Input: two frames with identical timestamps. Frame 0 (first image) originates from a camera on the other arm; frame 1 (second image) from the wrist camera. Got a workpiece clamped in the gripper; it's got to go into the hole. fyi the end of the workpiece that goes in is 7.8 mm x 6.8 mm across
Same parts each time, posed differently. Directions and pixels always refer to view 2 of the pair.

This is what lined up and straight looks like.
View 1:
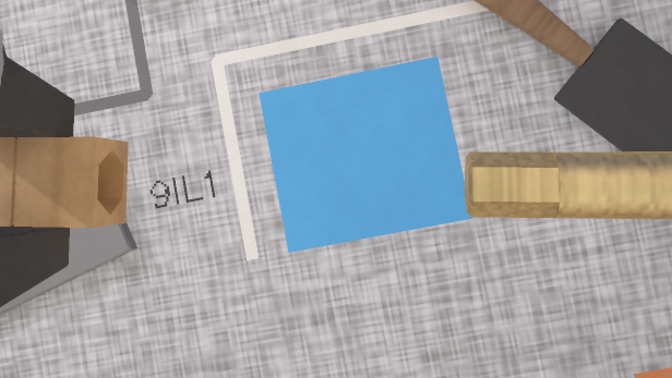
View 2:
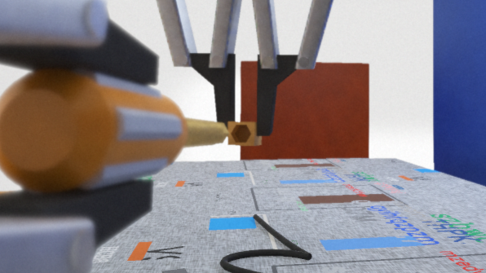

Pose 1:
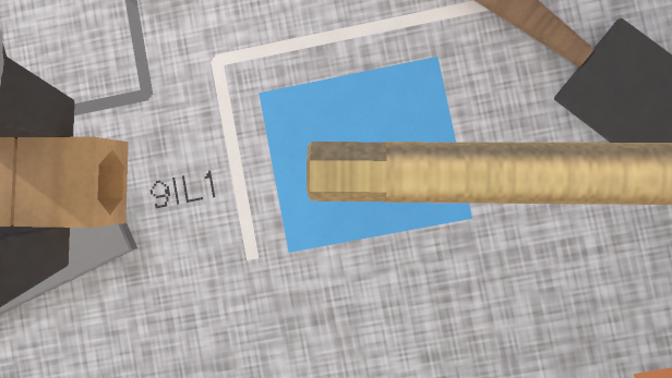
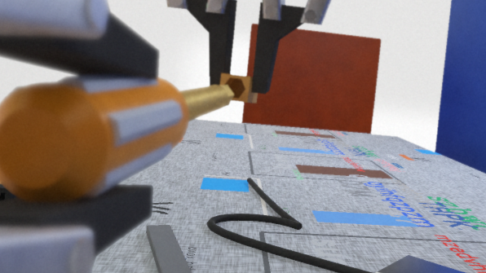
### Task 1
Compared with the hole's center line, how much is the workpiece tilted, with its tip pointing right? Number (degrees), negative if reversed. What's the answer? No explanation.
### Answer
+1

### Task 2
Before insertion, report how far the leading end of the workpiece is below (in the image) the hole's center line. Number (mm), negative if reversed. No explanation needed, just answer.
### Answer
+3.5

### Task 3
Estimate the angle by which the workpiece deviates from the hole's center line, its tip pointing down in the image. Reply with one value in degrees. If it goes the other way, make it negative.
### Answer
-5
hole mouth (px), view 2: (234, 87)
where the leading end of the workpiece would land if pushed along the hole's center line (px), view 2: (237, 97)
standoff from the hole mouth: 25.5 mm

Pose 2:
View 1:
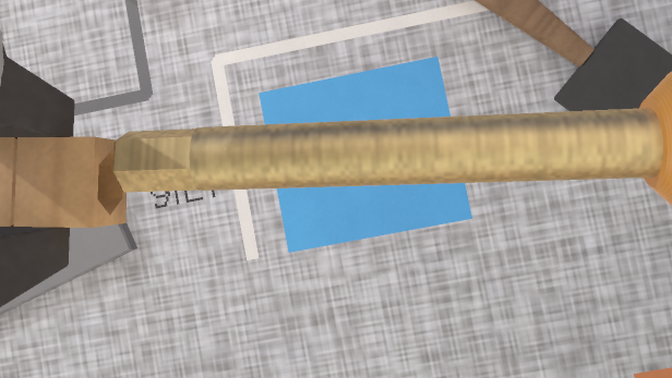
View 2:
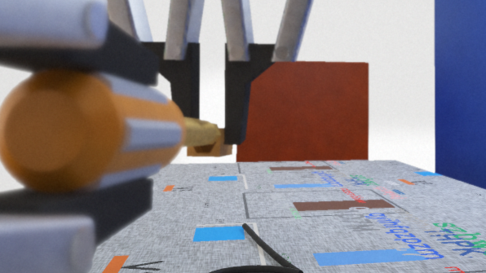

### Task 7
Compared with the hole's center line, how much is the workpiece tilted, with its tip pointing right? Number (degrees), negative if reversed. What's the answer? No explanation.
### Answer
-2

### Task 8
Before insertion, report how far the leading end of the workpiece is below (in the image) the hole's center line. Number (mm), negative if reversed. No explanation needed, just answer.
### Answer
-3.2

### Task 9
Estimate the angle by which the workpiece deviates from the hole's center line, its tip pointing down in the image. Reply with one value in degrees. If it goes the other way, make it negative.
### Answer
0
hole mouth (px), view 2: (203, 142)
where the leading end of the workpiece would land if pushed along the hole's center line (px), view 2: (211, 132)
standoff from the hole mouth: 2.9 mm

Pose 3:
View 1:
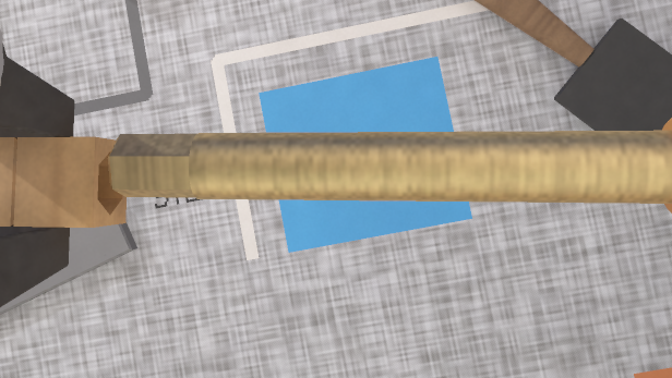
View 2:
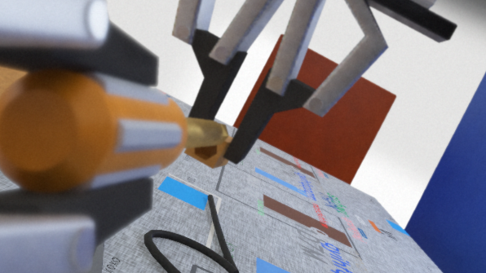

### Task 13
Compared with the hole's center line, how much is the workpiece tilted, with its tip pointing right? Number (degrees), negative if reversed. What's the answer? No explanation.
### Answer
0

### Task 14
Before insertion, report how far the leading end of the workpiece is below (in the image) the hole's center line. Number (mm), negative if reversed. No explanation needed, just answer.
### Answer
-4.7

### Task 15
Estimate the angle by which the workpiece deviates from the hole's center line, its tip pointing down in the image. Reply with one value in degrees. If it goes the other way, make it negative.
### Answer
0
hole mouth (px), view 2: (205, 147)
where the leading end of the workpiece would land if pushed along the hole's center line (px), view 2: (220, 133)
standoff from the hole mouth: 4.0 mm

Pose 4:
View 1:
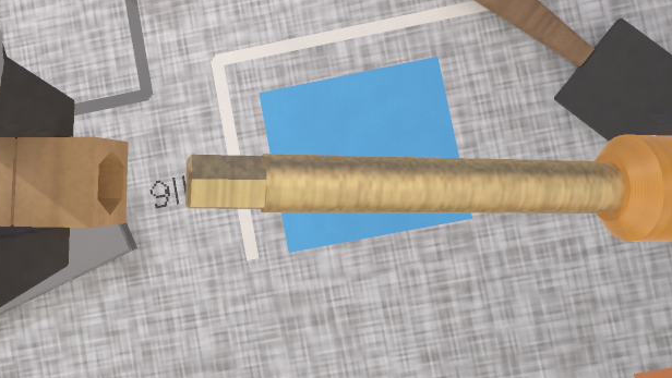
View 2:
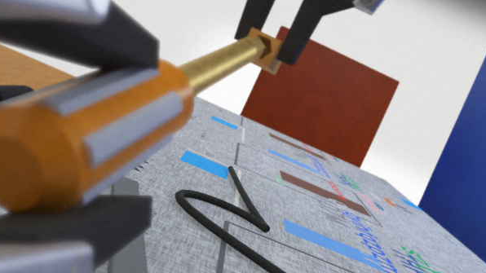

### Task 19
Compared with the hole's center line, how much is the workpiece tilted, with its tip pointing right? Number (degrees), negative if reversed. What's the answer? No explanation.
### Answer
+9

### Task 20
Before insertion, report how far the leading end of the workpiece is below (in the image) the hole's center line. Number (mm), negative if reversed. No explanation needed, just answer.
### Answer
+1.6

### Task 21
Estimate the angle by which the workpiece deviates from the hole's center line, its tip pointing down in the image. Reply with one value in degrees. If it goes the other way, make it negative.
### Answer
-19
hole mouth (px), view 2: (260, 46)
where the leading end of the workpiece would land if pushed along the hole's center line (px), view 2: (258, 51)
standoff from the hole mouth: 9.7 mm

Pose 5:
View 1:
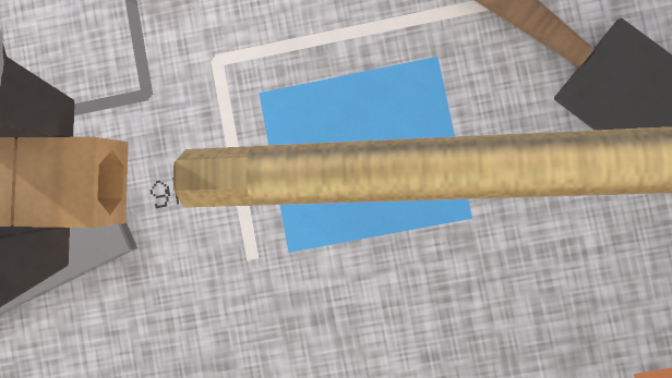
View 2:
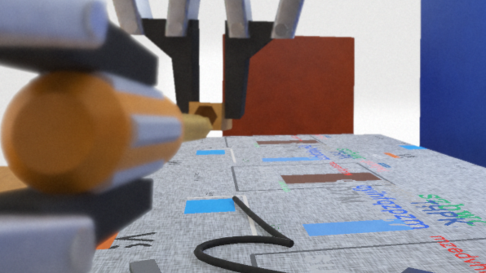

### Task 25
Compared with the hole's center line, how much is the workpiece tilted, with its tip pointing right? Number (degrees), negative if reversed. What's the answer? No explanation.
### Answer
-2

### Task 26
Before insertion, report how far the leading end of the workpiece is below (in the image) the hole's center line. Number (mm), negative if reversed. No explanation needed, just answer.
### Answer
+3.4

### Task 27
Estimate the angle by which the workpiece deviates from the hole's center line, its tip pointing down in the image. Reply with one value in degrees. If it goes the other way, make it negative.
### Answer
+2
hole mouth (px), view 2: (205, 116)
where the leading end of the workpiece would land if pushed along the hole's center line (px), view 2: (206, 126)
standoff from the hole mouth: 8.4 mm
